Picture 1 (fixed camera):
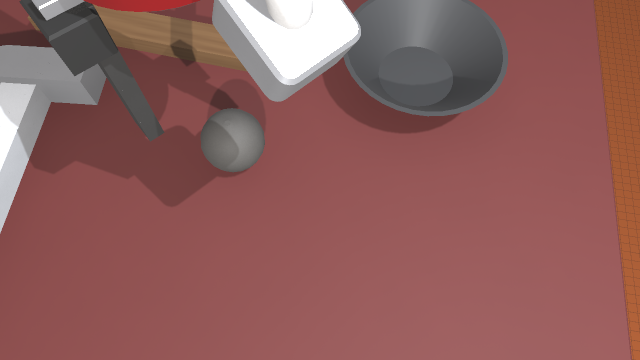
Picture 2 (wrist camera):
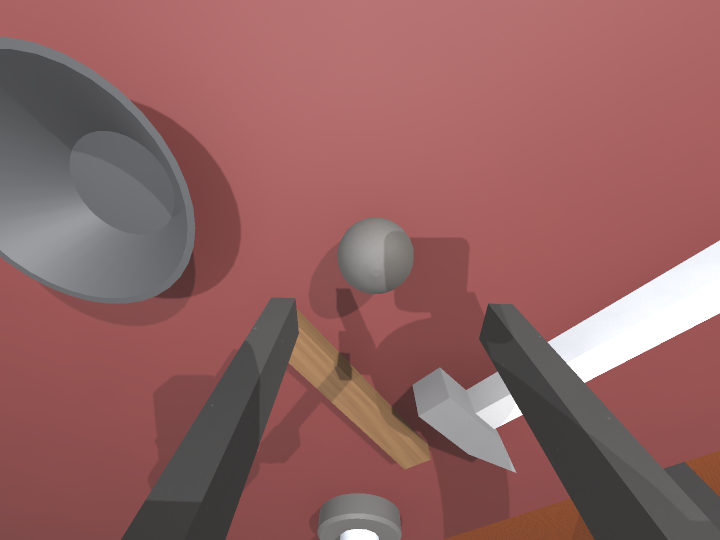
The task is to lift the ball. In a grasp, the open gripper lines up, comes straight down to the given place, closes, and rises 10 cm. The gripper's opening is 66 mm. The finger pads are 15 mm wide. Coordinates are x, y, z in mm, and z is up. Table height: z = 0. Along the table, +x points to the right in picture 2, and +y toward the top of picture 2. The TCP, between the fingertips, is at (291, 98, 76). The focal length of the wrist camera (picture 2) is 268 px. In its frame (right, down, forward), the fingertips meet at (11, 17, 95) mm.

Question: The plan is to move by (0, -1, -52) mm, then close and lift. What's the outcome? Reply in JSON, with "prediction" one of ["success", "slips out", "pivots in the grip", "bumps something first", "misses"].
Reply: {"prediction": "success"}

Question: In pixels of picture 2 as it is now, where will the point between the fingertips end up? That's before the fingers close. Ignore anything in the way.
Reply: (381, 262)

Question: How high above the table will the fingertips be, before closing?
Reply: 24 mm

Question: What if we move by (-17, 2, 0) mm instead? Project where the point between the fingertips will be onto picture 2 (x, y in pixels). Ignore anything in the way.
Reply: (343, 313)

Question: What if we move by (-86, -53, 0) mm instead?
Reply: (191, 414)
